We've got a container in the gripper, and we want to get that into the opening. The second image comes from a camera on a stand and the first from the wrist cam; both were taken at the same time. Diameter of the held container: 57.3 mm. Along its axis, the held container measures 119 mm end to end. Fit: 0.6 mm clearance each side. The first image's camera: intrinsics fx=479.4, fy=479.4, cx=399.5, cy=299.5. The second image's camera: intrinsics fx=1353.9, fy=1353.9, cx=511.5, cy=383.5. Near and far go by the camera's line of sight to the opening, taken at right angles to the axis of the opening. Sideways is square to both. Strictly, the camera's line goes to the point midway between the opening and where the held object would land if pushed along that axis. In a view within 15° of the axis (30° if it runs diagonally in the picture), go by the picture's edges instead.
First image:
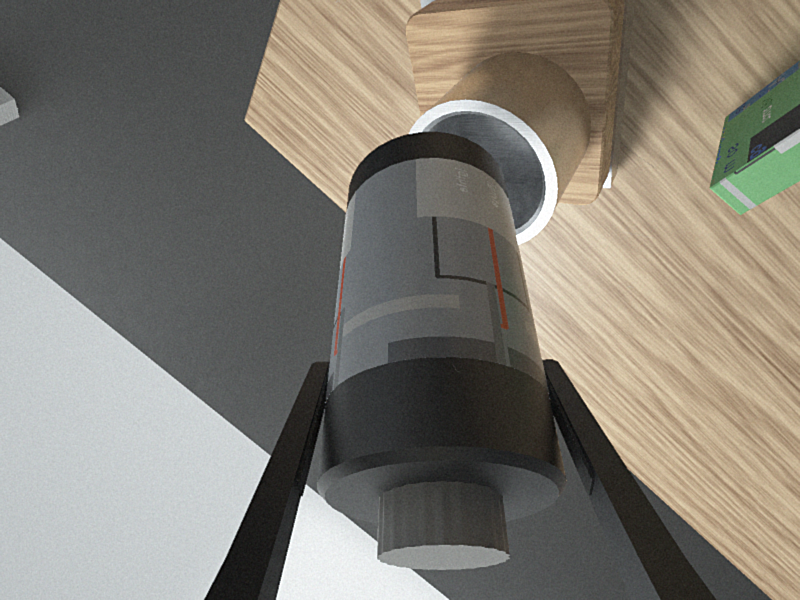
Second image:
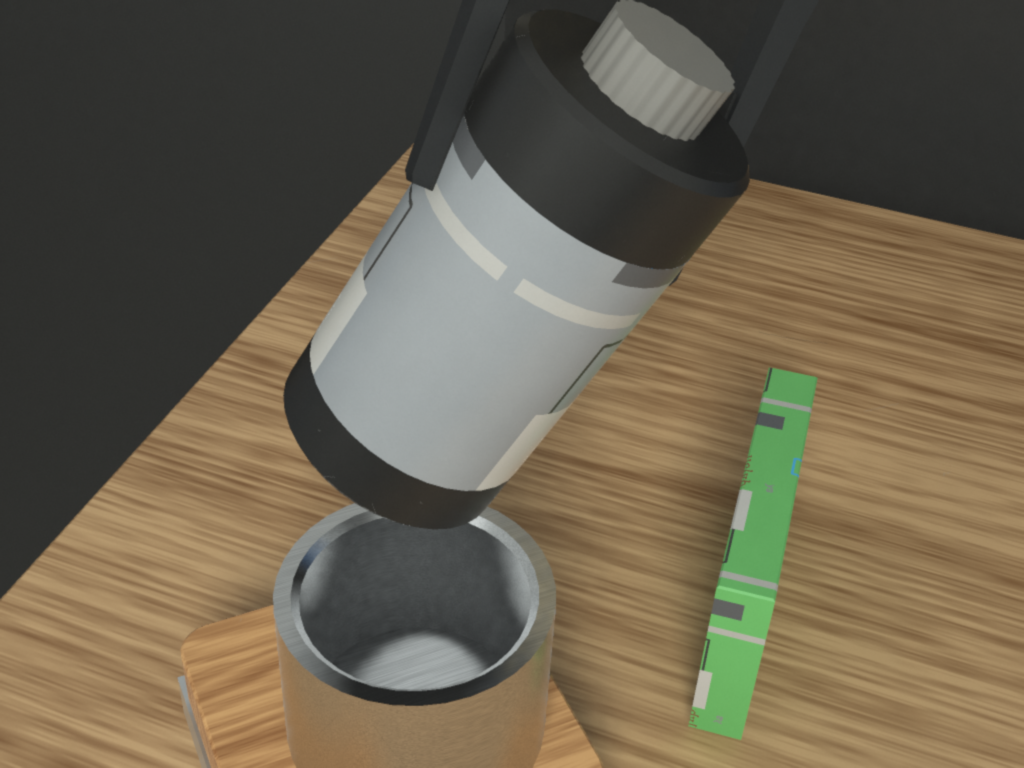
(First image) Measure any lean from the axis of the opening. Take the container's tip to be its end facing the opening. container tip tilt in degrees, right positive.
-27

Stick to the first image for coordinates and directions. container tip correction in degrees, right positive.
27

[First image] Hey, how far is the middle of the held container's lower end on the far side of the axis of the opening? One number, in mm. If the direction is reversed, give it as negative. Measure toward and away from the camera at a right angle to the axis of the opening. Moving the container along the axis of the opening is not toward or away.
-10.9

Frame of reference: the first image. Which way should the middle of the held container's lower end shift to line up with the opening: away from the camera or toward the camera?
away

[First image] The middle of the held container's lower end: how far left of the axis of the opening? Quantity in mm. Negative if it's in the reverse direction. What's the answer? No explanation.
10.8
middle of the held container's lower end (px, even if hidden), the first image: (426, 197)
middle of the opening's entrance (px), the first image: (474, 181)
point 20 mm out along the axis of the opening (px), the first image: (455, 206)
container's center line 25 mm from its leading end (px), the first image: (428, 246)
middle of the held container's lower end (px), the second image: (388, 440)
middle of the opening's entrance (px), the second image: (415, 590)
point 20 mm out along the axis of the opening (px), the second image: (415, 535)
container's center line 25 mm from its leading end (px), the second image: (439, 370)
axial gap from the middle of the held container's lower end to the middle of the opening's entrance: 38.3 mm
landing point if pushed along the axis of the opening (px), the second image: (390, 550)
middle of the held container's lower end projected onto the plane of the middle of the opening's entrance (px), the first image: (468, 148)

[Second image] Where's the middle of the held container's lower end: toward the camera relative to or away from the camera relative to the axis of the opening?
away

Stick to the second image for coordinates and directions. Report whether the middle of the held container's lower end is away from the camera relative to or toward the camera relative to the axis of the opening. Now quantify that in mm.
14.1 mm away
